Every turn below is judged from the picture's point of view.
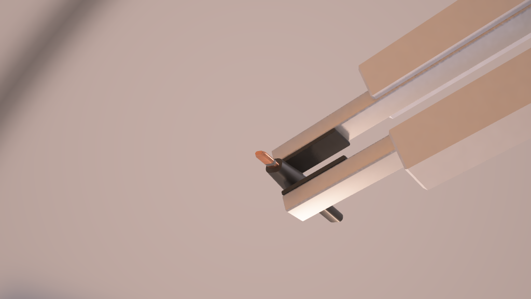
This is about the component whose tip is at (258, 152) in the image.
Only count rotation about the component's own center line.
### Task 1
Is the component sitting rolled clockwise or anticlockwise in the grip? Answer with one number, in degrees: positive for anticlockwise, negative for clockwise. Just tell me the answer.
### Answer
-23

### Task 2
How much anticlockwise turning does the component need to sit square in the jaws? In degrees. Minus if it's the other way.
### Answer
23
